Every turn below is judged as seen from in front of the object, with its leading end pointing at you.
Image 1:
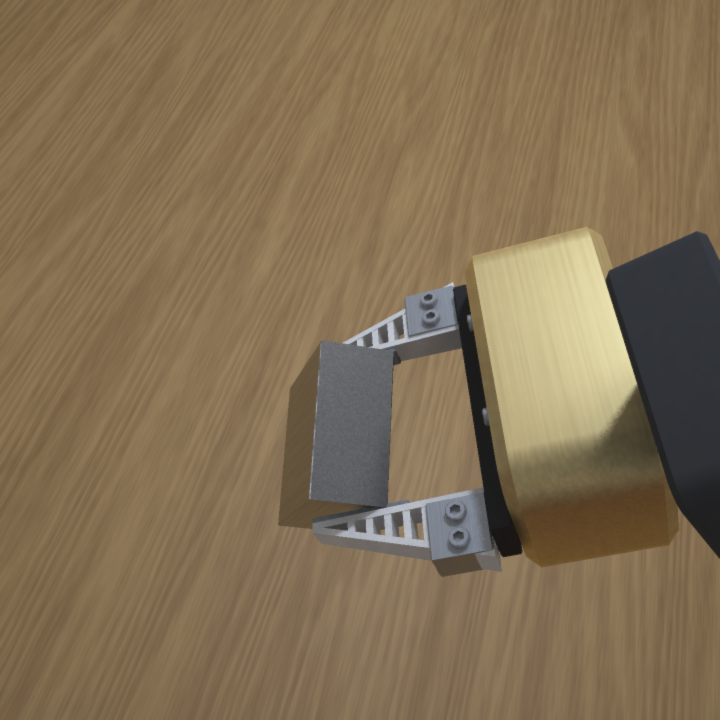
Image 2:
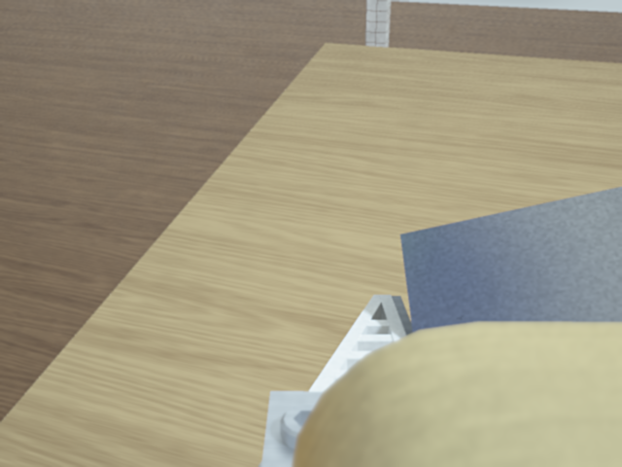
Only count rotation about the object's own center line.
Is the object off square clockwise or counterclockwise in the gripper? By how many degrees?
Clockwise, 20°

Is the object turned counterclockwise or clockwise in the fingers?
Clockwise
